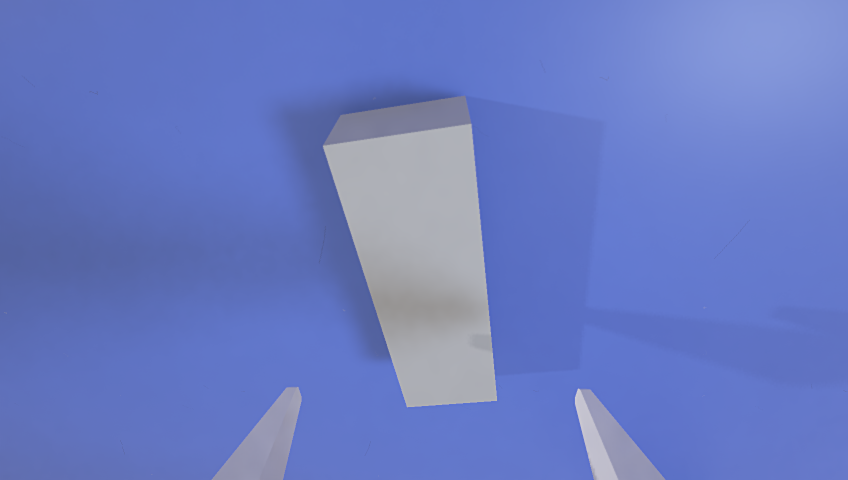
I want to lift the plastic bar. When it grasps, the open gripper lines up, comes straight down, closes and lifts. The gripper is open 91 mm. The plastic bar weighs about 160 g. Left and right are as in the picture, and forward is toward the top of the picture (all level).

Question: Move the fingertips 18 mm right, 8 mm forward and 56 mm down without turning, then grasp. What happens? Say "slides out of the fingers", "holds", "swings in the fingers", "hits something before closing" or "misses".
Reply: holds

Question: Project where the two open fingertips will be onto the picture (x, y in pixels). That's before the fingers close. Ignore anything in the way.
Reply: (373, 267) and (585, 267)

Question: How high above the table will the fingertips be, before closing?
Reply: 8 mm

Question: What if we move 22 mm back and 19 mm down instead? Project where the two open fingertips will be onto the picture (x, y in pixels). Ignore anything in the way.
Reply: (322, 380) and (550, 382)

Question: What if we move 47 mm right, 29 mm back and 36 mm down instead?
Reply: (438, 359) and (645, 360)

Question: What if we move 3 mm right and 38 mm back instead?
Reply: (323, 449) and (561, 451)

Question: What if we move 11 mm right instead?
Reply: (332, 392) and (610, 394)
